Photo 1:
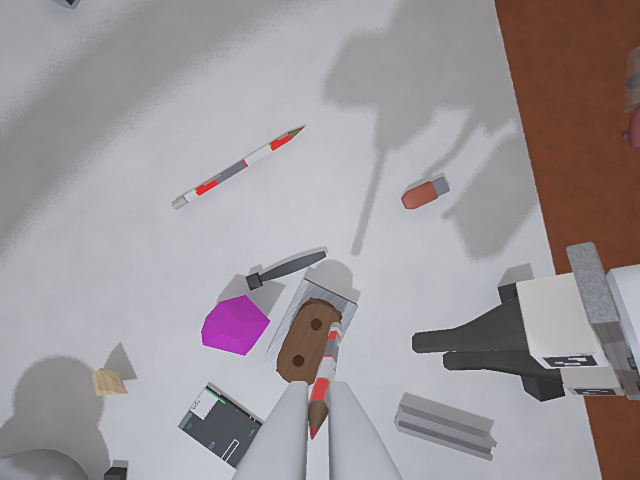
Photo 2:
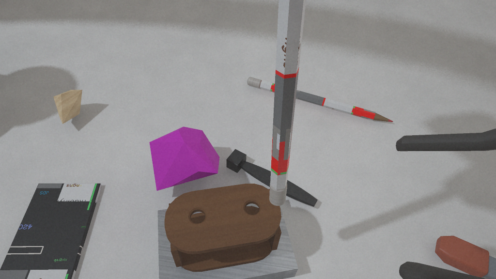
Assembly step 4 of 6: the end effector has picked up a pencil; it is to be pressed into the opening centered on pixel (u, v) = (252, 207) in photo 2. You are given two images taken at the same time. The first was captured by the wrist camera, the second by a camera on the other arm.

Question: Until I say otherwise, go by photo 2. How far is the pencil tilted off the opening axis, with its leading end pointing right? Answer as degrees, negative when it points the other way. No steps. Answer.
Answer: 4
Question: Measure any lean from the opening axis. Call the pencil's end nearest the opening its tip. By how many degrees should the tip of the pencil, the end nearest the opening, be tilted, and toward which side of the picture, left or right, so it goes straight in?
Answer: 4° to the left
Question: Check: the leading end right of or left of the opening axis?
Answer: right
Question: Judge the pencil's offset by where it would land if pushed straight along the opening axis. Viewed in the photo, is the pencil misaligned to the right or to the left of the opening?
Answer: Right
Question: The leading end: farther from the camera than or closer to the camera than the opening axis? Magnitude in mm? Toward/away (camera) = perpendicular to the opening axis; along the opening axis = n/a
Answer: 6 mm closer
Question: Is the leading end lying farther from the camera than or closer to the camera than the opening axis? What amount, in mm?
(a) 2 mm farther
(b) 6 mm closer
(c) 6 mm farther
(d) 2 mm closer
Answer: b
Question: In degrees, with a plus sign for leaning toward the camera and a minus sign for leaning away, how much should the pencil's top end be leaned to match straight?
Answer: +4°
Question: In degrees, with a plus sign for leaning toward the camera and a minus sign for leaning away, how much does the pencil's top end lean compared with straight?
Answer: -4°
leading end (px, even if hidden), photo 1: (336, 327)
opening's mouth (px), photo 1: (316, 324)
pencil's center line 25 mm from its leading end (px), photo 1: (333, 338)
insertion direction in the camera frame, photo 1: [0.00, 0.03, 1.00]
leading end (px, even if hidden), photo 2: (277, 200)
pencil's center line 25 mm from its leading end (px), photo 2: (280, 162)
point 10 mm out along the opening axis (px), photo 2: (253, 197)
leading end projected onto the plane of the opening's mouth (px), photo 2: (272, 222)
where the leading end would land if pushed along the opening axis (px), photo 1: (334, 320)
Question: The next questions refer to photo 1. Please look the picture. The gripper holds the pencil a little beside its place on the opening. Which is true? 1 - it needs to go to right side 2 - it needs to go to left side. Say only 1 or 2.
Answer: 2
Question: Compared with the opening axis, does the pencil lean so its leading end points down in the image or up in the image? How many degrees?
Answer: 0°
